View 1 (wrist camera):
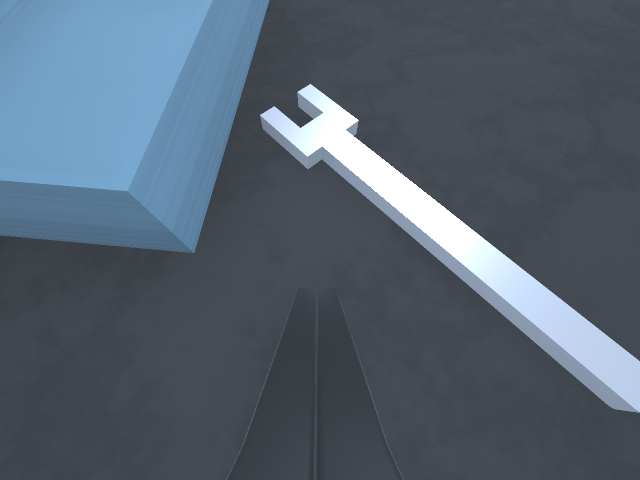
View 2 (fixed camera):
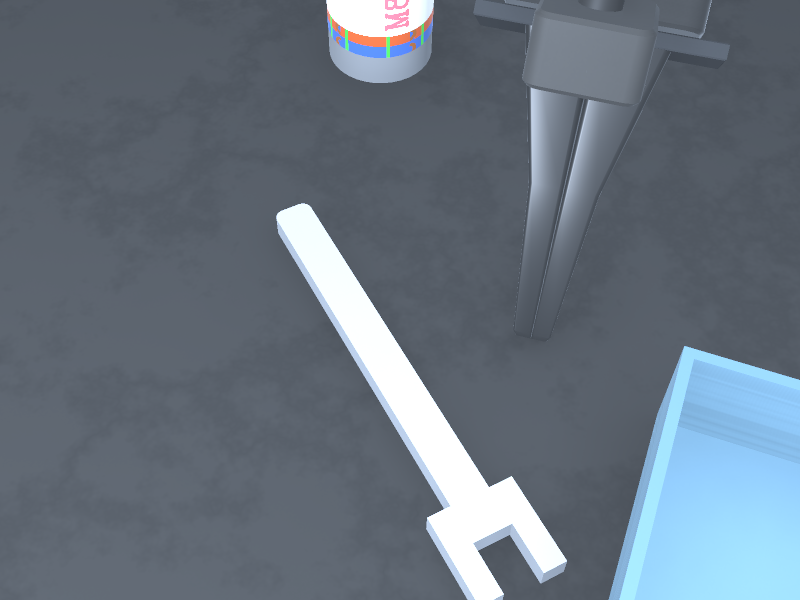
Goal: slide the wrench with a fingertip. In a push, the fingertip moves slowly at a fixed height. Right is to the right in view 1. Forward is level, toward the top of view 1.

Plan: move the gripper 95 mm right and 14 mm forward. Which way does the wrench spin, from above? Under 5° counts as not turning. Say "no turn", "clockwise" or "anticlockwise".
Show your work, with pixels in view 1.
The push goes from (316, 294) to (556, 260).
In view 1, it goes mostly right.
The center of mass is at (409, 207).
The push's line passes below the center of mass.
Pushing right, below the center of mass, turns it counterclockwise.
Answer: anticlockwise

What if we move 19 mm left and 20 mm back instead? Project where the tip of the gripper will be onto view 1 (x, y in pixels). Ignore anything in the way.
(260, 352)

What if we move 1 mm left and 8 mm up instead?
(315, 289)
